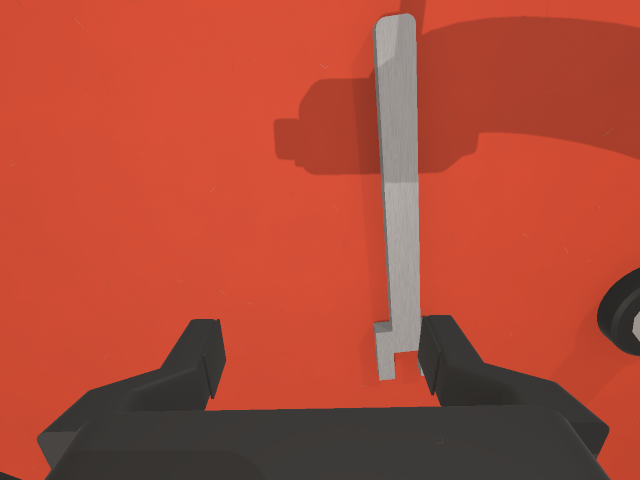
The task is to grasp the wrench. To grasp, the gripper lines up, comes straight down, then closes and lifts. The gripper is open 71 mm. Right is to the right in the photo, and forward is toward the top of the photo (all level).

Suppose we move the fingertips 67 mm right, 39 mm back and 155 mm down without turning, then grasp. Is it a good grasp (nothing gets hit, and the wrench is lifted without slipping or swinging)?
Yes
